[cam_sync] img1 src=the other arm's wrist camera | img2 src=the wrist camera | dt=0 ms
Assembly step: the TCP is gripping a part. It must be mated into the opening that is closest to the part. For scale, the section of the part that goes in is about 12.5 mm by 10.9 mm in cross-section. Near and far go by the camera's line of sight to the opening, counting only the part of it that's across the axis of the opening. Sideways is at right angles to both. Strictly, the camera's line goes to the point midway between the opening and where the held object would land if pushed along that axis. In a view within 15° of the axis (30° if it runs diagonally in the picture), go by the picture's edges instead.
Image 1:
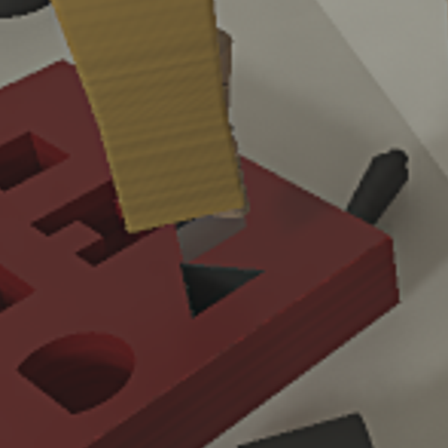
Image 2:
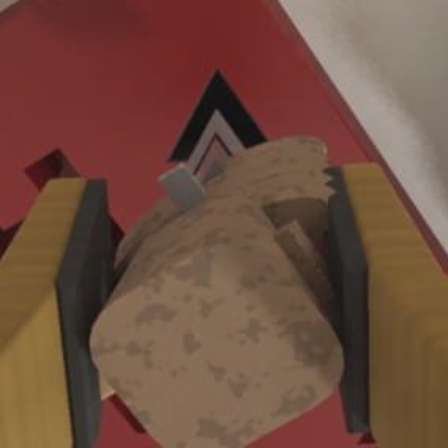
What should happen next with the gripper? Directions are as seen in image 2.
It's lined up and straight, so push it straight in.
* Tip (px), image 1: (202, 238)
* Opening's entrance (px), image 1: (212, 283)
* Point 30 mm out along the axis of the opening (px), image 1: (178, 133)
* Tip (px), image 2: (220, 161)
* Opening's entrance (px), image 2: (220, 128)
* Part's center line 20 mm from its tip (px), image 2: (218, 250)
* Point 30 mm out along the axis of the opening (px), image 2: (219, 253)
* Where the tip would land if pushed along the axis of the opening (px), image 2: (220, 128)
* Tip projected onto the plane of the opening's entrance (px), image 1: (212, 283)
